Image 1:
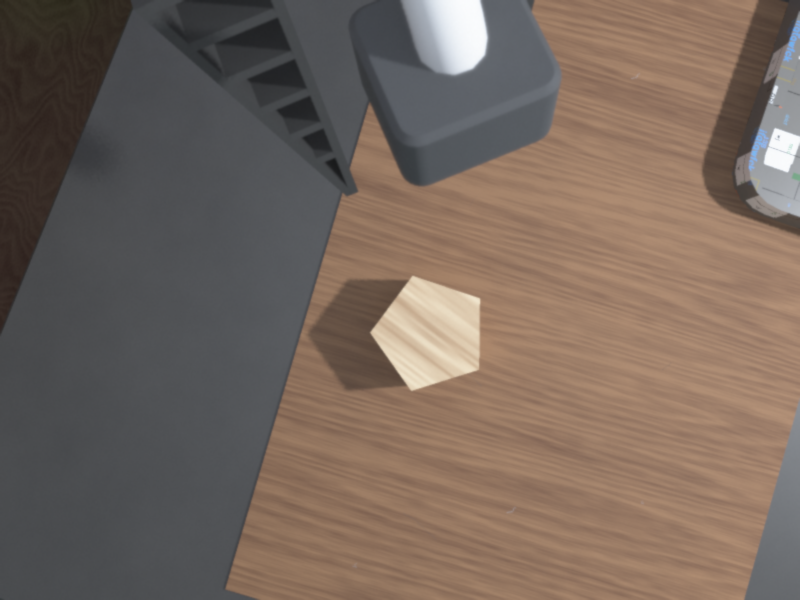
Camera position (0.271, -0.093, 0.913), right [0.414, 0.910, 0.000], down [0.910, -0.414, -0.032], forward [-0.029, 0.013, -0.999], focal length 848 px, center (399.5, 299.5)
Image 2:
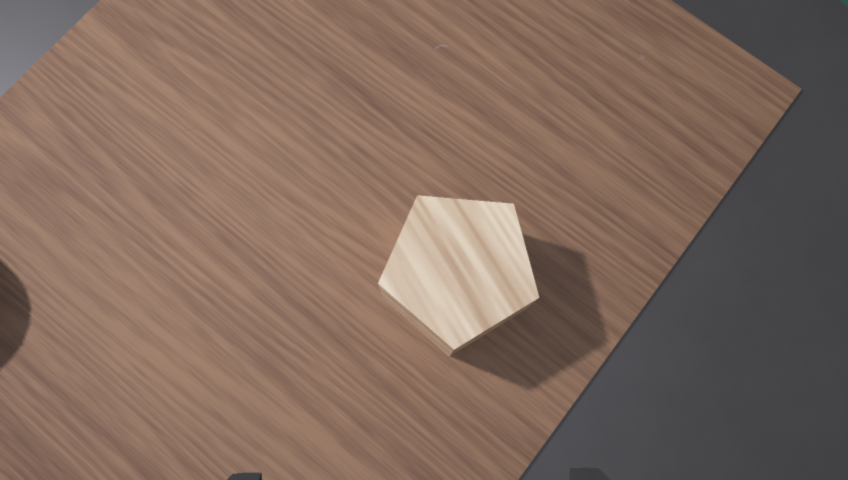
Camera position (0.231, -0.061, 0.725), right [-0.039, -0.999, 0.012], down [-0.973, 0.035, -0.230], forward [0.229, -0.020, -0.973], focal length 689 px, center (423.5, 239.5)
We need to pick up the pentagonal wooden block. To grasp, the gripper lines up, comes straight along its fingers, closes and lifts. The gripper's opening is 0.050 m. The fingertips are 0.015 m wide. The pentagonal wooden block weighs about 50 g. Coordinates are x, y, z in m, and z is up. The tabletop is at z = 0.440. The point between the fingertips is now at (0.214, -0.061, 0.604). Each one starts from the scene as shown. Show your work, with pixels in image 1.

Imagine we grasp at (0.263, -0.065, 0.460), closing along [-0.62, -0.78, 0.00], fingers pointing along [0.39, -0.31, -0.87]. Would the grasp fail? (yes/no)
Open fingertips: (396, 280) and (486, 302)
Their height above the table: 0.020 m
Way in: clear.
The fingers overlap it by 0.015 m from their tips.
Width at the pads: 0.041 m
Once gripped, the pads press on it about 20° from head-on.
Weight: about 50 g
Center of mass: (429, 333)
The pads can hold that.
Answer: no

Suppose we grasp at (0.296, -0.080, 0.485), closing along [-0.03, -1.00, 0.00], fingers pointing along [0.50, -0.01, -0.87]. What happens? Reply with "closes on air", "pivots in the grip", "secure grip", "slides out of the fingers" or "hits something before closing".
Open fingertips: (397, 381) and (488, 342)
Their height above the table: 0.045 m
Way in: clear.
Between the pads: nothing. They close 0.006 m short of it.
Answer: closes on air

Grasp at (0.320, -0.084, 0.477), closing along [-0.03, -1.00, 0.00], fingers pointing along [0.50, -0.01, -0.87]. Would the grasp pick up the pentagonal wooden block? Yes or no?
Open fingertips: (410, 425) and (500, 387)
Their height above the table: 0.037 m
Way in: clear.
Between the pads: nothing. They close 0.004 m to the side of it.
Answer: No
